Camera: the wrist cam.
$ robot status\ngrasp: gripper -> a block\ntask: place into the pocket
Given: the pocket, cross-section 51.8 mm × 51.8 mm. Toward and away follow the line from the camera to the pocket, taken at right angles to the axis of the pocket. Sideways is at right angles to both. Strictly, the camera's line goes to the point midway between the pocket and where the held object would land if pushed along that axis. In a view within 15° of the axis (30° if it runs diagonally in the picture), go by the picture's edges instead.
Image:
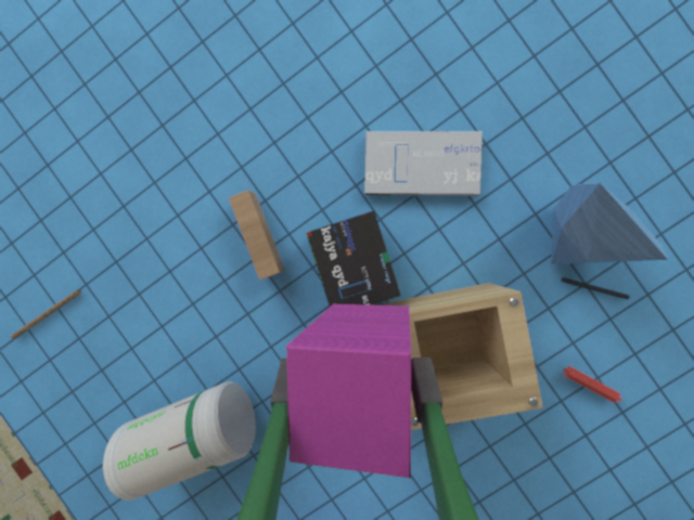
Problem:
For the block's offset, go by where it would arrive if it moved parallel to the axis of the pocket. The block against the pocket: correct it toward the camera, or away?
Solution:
away
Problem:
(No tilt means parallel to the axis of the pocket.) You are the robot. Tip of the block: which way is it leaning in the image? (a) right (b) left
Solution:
a
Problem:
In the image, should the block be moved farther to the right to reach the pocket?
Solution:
Yes
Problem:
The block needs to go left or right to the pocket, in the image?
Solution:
Right
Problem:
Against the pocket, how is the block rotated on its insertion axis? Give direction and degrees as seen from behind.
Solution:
Clockwise 11°
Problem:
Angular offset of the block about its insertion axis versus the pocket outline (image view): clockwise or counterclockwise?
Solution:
clockwise
